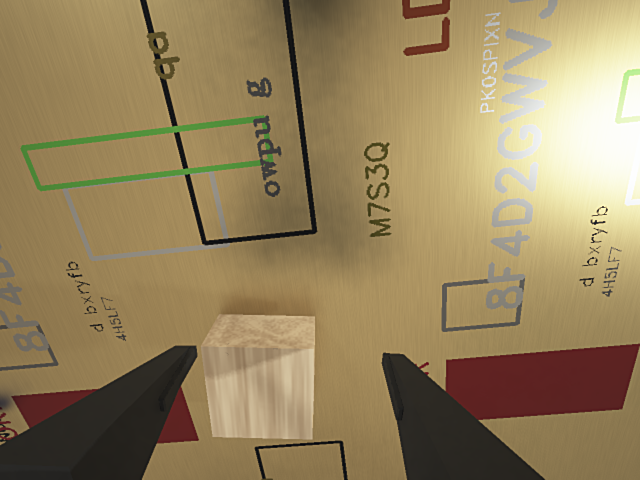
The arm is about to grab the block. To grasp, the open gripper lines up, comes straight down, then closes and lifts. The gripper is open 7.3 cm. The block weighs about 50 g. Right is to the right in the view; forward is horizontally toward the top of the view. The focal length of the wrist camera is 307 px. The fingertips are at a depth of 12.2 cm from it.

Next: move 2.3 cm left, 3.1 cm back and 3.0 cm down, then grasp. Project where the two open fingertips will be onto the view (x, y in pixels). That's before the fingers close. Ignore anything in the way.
[182, 361] and [322, 367]

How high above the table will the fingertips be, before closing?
1.6 cm

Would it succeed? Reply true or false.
true

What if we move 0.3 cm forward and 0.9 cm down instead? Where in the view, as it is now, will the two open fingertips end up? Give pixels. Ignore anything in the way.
[204, 329] and [378, 336]

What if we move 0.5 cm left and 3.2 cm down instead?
[213, 306] and [361, 312]

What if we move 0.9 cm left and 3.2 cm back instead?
[186, 412] and [355, 418]
